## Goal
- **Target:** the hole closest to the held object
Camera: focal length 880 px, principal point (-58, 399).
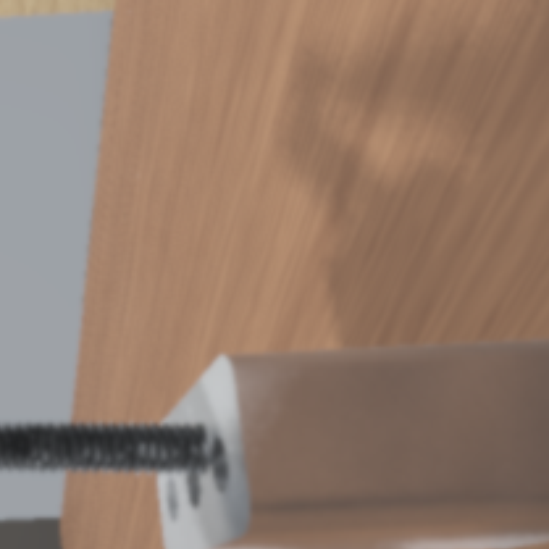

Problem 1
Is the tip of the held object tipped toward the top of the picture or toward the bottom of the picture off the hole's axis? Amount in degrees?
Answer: 3.2 degrees down

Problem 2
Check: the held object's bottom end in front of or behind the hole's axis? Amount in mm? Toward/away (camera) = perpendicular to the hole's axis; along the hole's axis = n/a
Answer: 1.0 mm behind

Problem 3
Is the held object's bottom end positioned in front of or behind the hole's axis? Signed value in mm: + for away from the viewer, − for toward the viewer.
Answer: 1.0

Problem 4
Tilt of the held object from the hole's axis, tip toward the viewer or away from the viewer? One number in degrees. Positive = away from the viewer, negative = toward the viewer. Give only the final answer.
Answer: 2.7

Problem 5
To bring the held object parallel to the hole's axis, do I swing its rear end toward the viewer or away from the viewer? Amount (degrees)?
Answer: 2.7 degrees away

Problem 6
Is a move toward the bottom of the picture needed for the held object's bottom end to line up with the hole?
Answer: Yes
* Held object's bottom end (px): (204, 448)
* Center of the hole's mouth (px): (219, 464)
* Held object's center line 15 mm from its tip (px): (103, 447)
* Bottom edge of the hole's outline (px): (221, 493)
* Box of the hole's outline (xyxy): [211, 436, 228, 493]
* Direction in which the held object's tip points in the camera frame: [1.00, 0.01, 0.02]
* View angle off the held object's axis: 72.3 degrees
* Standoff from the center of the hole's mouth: 1.7 mm
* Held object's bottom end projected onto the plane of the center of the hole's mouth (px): (216, 448)
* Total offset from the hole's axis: 2.6 mm
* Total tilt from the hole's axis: 4.2 degrees
